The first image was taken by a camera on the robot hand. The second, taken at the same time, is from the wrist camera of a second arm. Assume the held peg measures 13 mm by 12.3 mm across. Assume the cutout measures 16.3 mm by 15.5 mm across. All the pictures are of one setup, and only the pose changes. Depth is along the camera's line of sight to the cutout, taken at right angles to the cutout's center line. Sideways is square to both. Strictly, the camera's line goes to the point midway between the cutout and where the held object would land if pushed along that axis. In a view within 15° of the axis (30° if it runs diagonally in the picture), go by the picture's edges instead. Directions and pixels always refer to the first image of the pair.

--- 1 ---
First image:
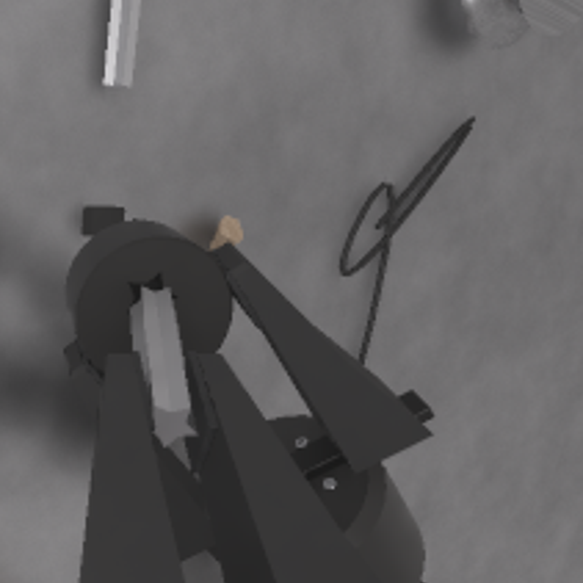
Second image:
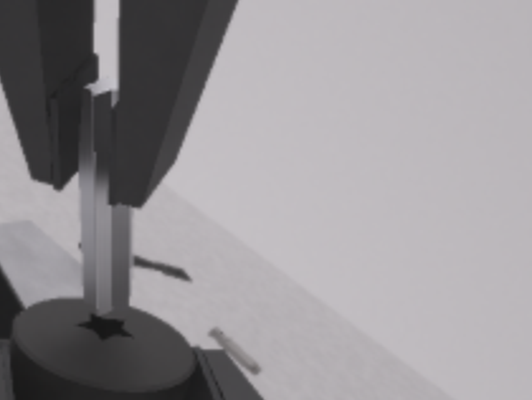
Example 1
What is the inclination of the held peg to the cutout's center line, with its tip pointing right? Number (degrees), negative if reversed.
8
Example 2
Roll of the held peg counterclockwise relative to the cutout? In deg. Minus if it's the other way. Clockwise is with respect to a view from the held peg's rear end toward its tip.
-19
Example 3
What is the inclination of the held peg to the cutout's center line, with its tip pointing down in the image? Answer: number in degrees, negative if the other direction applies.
-14

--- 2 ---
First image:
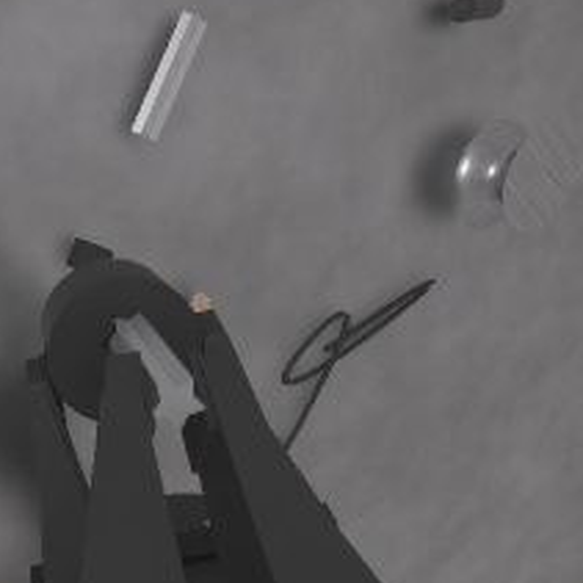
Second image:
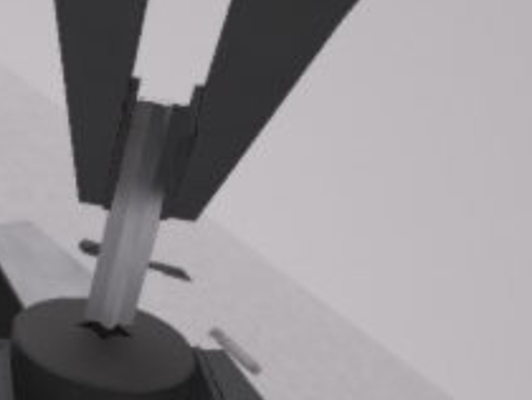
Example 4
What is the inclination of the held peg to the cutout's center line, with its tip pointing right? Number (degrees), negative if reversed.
0
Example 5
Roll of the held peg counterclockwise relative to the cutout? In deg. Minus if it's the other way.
10
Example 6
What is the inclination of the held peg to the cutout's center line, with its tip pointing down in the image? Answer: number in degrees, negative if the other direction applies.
0

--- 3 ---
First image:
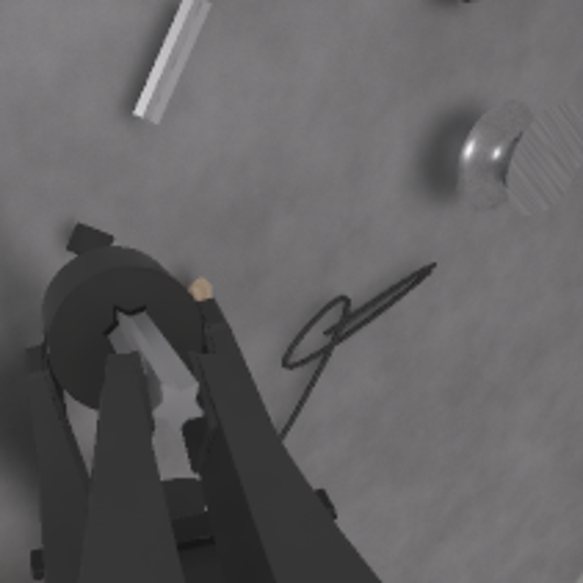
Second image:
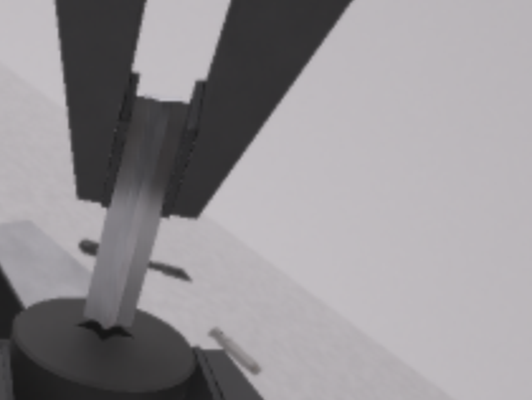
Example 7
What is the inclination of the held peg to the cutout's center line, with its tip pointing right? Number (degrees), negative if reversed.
0
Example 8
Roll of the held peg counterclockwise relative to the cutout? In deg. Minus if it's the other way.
0
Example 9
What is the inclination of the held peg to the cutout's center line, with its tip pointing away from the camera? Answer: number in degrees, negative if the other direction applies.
0

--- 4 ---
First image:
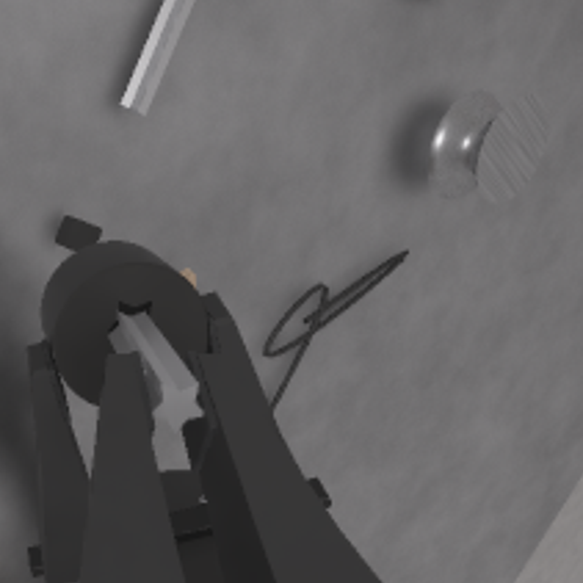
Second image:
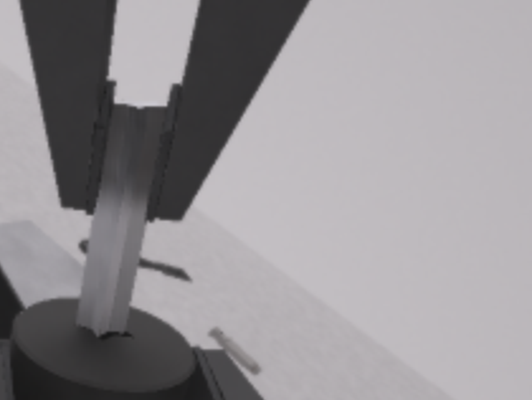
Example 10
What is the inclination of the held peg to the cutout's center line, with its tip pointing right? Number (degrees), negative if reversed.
3
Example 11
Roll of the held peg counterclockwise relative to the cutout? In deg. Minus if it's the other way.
0
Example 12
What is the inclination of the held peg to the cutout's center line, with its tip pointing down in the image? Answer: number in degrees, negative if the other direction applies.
1

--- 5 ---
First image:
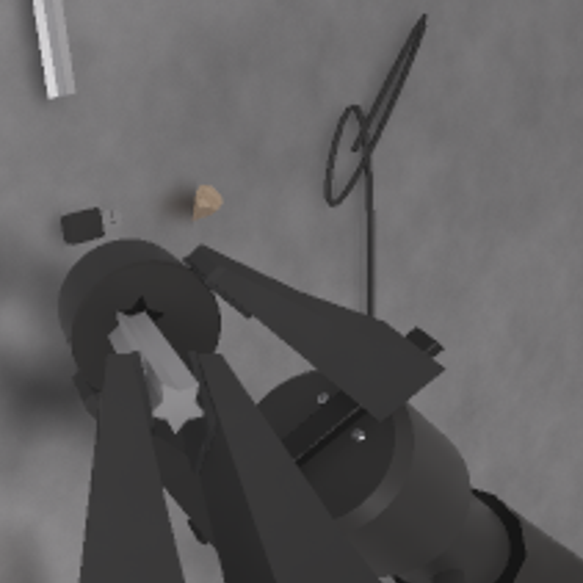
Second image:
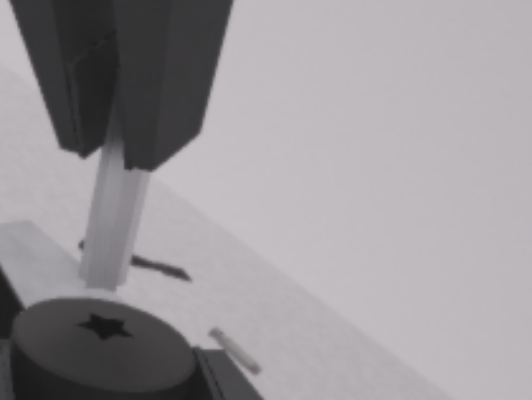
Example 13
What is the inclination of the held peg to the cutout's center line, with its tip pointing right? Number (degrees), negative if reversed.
3
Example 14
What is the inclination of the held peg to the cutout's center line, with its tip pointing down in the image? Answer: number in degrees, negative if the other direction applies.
2

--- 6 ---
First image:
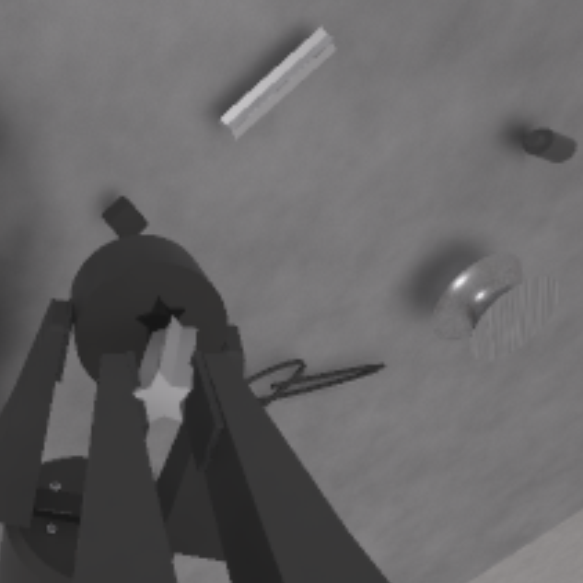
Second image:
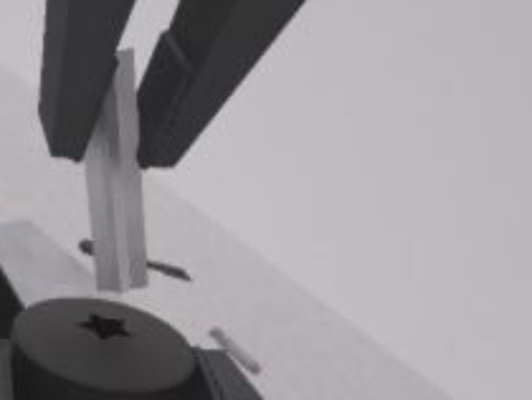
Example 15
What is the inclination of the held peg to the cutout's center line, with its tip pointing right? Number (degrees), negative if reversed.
9
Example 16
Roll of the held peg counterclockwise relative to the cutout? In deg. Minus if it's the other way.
0
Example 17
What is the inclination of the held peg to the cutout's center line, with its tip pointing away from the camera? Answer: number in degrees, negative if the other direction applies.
15
